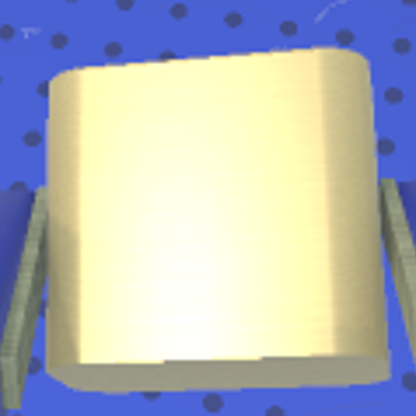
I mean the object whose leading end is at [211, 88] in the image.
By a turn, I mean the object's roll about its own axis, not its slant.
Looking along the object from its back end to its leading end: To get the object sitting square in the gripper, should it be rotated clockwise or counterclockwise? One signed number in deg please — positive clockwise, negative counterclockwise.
8
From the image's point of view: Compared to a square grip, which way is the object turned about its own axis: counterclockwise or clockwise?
counterclockwise
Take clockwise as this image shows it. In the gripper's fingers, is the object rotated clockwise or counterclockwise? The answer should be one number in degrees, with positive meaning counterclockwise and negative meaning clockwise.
8
